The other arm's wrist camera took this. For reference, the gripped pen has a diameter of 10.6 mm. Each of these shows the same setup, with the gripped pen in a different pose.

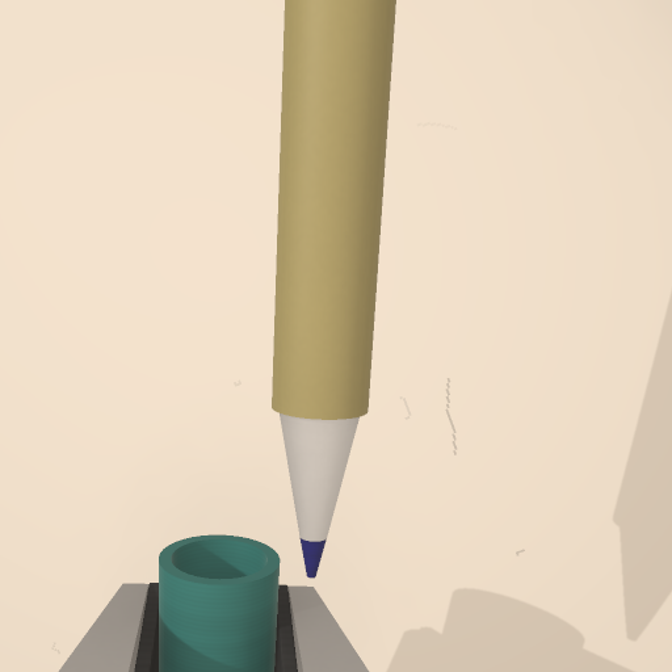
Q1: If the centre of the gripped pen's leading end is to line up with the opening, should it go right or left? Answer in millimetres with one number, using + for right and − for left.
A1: -11.3
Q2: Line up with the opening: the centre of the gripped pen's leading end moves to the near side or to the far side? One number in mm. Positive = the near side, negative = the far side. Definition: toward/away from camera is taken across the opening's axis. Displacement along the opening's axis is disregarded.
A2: -7.3
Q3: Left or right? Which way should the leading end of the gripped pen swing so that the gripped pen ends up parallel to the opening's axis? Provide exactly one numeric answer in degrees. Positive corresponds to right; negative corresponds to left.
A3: -0.7
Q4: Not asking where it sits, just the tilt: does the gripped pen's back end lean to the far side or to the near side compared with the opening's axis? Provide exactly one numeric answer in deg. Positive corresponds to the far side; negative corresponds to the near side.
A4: +0.9
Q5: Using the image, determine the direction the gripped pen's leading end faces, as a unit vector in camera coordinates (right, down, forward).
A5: [-0.03, 0.96, 0.29]
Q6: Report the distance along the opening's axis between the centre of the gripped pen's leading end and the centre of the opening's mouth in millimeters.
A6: 1.5 mm

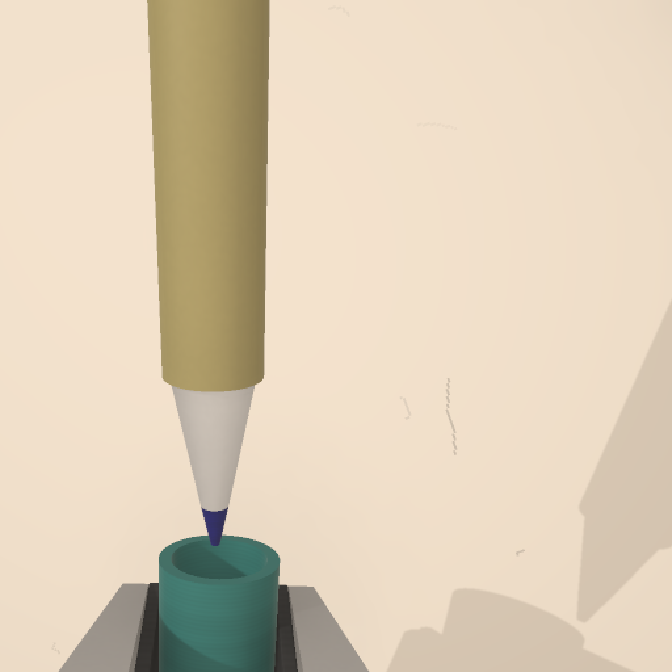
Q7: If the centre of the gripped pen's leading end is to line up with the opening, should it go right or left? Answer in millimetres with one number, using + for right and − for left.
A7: +0.6
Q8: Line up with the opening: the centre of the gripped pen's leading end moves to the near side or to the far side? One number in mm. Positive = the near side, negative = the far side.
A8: -8.2
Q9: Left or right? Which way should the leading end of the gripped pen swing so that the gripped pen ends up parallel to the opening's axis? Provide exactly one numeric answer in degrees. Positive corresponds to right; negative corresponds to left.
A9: -1.7
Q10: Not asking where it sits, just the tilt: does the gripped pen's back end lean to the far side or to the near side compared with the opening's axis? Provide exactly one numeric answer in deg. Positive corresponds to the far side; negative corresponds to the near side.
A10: -6.5
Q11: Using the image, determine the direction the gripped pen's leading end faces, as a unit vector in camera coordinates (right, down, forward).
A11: [-0.02, 0.91, 0.42]
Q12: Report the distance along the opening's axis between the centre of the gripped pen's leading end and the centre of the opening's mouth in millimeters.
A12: 5.5 mm

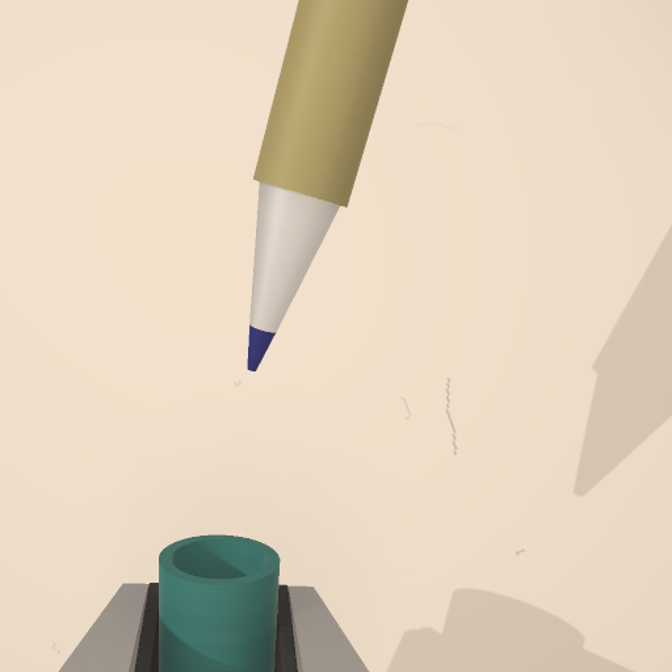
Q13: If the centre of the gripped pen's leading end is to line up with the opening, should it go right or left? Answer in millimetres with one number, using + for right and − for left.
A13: -3.2
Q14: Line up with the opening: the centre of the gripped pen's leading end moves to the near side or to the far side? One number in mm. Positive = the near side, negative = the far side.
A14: -1.0
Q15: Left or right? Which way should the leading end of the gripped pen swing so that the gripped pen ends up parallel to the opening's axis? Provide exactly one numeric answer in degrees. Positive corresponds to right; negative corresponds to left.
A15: +13.1
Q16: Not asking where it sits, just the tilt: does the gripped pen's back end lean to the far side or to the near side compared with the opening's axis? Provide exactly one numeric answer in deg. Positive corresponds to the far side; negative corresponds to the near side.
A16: -2.0
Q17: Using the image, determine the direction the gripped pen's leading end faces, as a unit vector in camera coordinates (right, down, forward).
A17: [-0.27, 0.91, 0.32]
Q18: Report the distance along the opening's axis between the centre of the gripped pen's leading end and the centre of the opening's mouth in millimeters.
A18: 24.4 mm

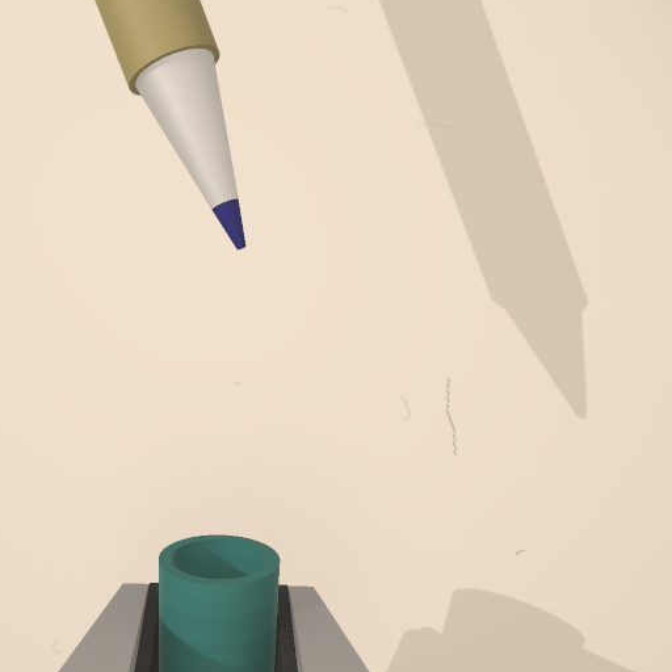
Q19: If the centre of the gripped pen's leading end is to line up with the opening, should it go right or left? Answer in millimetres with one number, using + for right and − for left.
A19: -1.6
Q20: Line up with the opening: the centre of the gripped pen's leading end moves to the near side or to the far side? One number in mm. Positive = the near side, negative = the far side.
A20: 0.0
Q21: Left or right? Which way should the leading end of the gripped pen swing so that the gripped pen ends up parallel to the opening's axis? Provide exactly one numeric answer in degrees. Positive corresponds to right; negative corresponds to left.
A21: -23.0
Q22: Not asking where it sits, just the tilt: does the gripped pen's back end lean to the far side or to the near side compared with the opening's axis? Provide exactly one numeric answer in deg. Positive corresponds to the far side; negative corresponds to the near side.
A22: +11.8
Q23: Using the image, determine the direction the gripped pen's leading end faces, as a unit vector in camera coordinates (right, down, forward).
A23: [0.36, 0.93, 0.12]
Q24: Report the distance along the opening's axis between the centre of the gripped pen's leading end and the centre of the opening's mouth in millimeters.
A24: 37.9 mm
